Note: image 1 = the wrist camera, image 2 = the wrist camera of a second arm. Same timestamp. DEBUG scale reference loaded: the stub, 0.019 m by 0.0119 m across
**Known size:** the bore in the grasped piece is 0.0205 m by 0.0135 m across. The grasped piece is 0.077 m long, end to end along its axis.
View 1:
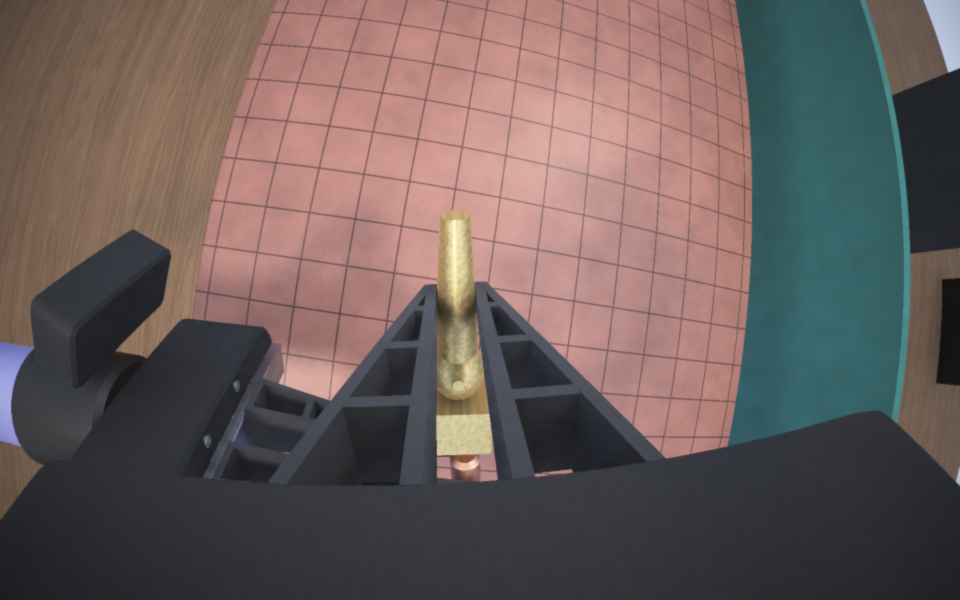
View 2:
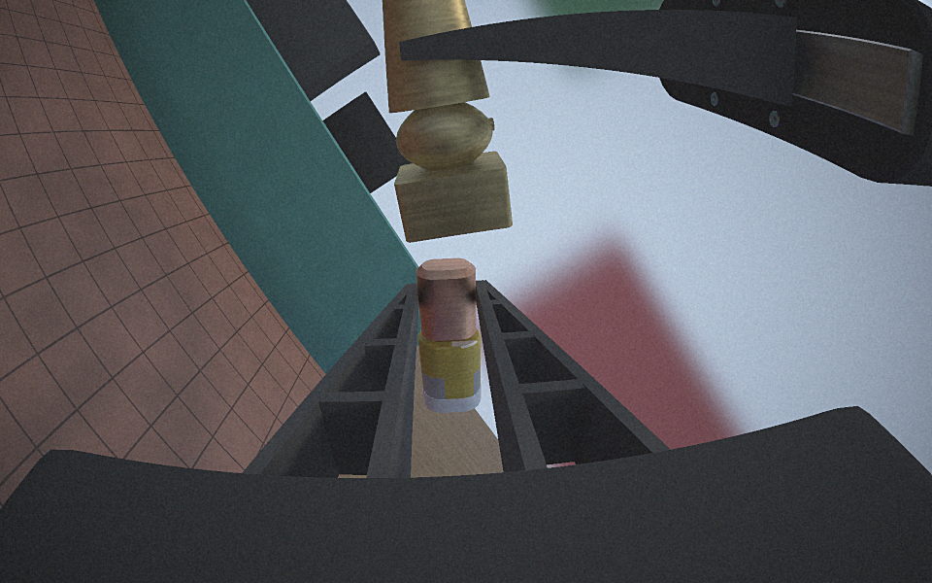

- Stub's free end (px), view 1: (464,449)
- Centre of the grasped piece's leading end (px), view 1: (458,429)
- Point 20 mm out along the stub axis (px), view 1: (462,411)
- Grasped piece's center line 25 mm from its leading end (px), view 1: (457,370)
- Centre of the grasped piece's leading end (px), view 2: (457,220)
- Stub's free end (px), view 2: (445,264)
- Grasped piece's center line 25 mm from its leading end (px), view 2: (444,138)
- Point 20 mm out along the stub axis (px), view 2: (442,204)
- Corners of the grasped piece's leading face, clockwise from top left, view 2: (410,215), (502,201), (513,227), (405,243)
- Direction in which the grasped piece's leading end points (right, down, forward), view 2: [0.14, 0.86, 0.50]
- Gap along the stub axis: 15.2 mm
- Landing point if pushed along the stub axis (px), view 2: (459,266)
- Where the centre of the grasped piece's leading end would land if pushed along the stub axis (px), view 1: (460,457)

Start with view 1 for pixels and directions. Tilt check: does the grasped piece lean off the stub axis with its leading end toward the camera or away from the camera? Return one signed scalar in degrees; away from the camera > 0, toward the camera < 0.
-6.7

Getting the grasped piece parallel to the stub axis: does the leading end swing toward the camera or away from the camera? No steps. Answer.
Away

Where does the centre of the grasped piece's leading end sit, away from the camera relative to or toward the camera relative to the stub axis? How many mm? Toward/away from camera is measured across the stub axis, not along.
4.2 mm toward

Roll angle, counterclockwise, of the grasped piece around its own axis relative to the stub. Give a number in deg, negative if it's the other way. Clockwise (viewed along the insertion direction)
-0.2

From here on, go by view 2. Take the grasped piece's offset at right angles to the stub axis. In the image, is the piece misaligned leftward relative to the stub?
No
